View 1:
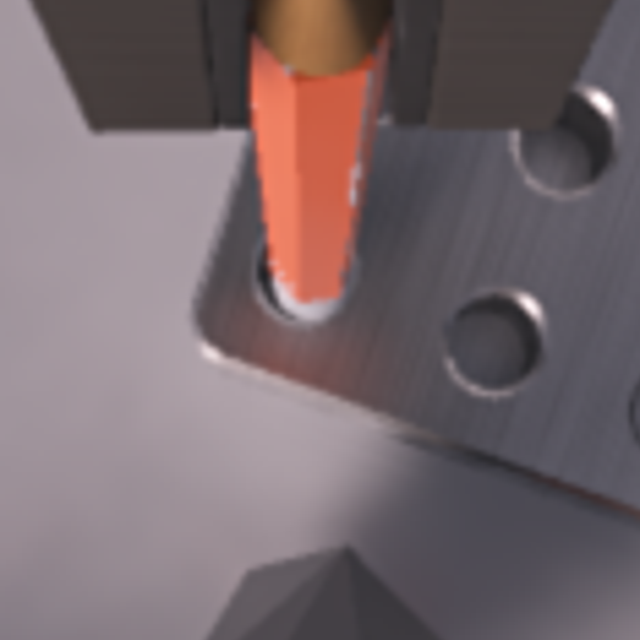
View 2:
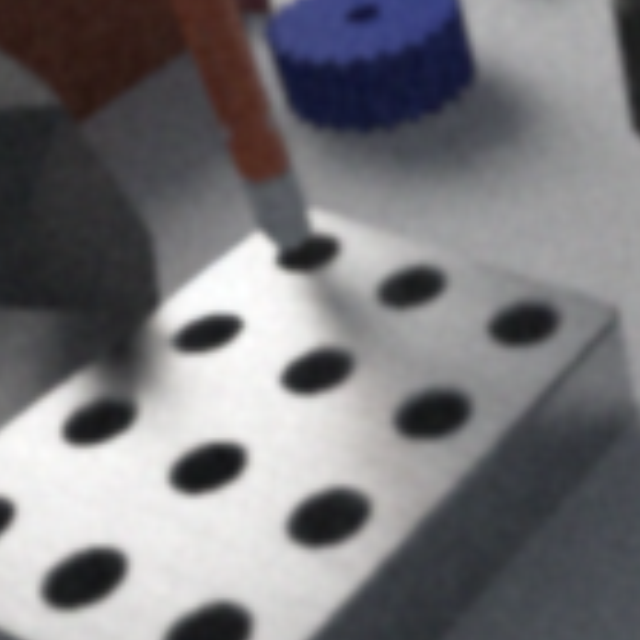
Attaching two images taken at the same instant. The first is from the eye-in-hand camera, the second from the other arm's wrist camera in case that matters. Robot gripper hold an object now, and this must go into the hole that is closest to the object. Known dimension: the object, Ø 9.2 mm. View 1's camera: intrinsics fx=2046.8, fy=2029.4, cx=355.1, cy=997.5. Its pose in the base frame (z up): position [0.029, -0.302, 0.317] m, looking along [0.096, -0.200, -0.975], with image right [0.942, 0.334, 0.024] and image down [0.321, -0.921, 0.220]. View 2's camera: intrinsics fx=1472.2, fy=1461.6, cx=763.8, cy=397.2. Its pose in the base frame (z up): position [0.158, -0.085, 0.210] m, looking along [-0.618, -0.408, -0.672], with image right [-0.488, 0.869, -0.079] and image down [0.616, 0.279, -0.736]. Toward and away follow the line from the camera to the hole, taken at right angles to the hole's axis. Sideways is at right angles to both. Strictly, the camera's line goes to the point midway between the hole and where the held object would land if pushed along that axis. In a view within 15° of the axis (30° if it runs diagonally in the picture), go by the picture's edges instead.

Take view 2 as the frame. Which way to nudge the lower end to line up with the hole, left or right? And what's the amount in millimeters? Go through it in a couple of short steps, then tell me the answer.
Lower end at [289, 235], hole at [307, 252]
Gap along the axis ≈ 4.5 mm
Pushed straight in, it lands at [297, 255]
Its miss has a component of 10.6 px left
Scale that way ≈ 5.75 px/mm
Offset = 10.6 / 5.75 = 1.8 mm
So: right, 1.8 mm
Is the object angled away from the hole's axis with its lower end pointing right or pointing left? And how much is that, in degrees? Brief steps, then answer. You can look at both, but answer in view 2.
Lower end at [289, 235]
30 mm back along its center line: [235, 88]
If it were straight, that would be at [235, 88]
The difference has a component of 0.0 px left
At about 6.33 px/mm, that's 0.0 / 6.33 = 0.0 mm
Its top leans asin(0.0 / 30) = 0° that way
So: 0°
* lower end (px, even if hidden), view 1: [312, 280]
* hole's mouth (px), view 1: [304, 270]
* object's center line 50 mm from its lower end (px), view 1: [314, 214]
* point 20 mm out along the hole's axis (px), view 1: [304, 247]
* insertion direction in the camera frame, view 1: [-0.02, -0.22, 0.98]
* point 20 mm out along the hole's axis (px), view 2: [273, 159]
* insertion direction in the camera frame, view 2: [0.08, 0.74, 0.67]
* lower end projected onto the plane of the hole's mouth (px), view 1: [312, 284]
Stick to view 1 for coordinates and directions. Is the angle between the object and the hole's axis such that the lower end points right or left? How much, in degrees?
0°
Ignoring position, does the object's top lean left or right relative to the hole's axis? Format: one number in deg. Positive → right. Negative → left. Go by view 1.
0
